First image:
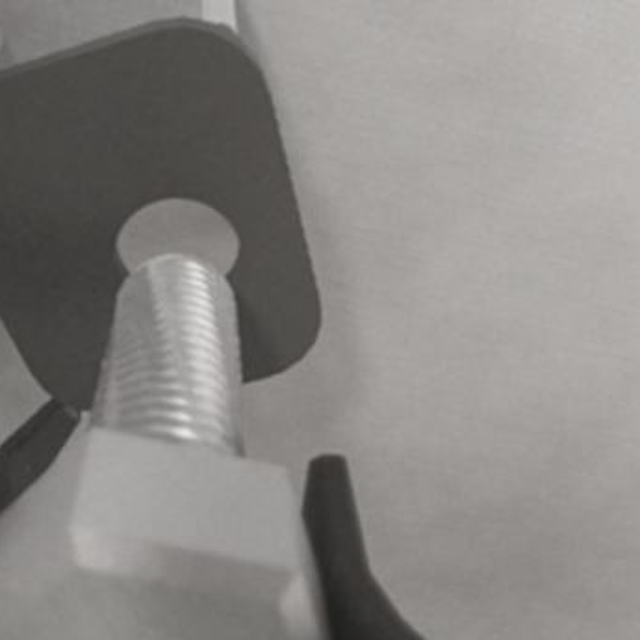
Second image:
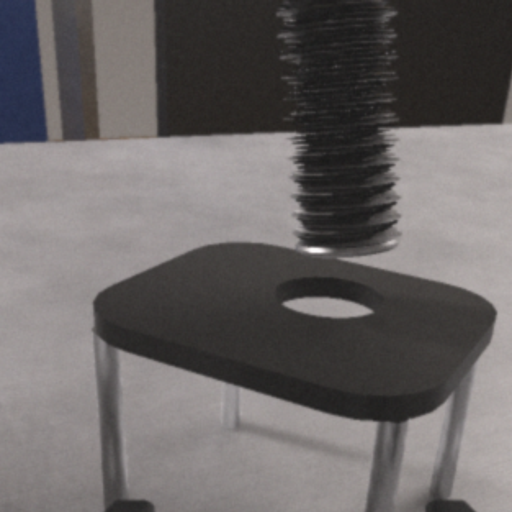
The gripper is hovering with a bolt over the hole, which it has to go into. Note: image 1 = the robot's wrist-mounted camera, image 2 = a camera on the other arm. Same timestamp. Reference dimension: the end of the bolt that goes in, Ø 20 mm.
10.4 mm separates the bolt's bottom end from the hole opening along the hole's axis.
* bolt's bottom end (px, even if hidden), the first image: (176, 308)
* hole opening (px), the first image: (177, 256)
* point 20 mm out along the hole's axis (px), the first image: (175, 325)
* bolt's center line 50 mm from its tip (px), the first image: (162, 484)
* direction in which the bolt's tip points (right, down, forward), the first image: [0.02, -0.53, 0.85]
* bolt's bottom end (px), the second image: (347, 247)
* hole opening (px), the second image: (328, 295)
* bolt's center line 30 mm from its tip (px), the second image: (338, 65)
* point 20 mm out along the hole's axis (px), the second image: (339, 189)
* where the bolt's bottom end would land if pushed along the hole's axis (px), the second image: (342, 301)
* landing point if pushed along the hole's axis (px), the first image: (177, 273)

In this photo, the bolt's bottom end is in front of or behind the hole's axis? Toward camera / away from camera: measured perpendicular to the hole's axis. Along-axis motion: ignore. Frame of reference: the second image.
in front

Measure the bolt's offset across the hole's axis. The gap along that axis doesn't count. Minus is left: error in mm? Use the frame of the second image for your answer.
2.6 mm

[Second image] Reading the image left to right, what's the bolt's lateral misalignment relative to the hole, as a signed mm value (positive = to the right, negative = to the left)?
+2.6 mm

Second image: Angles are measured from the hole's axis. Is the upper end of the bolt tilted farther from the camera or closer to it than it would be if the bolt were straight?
farther
